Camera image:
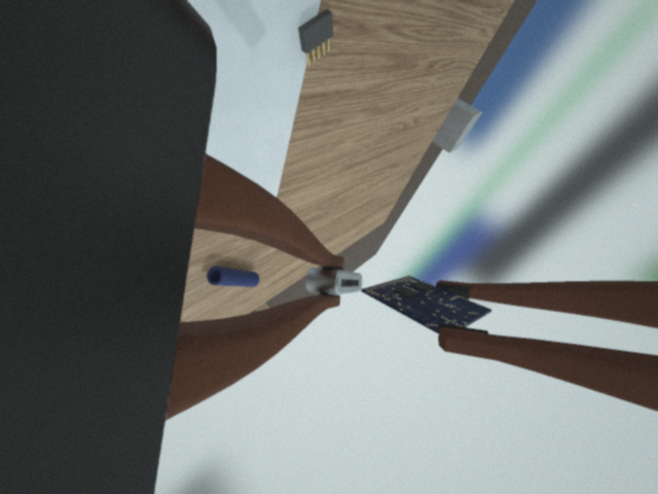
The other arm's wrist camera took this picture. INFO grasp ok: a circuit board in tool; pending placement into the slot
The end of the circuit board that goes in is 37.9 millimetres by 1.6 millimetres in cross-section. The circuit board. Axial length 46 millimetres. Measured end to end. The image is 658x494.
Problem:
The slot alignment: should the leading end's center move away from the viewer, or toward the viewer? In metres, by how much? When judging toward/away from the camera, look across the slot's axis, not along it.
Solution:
Unclear from this view: somewhere between 0.003 m toward and 0.008 m away. A closer look or another angle would help.
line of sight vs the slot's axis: 76°
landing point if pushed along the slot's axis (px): [351, 279]
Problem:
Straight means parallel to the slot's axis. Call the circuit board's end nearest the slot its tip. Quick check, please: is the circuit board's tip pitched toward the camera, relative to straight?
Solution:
No
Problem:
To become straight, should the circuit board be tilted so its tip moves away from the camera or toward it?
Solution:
It should be tilted so its tip moves toward the camera.
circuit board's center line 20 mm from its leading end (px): [418, 297]
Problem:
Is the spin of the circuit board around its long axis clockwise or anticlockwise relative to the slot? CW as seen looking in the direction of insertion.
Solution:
anticlockwise
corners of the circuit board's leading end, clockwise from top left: [361, 288], [408, 275], [408, 277], [360, 291]
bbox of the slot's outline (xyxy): [340, 279, 359, 286]
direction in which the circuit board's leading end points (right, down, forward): [-0.61, -0.26, 0.75]
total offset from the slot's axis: 0.002 m
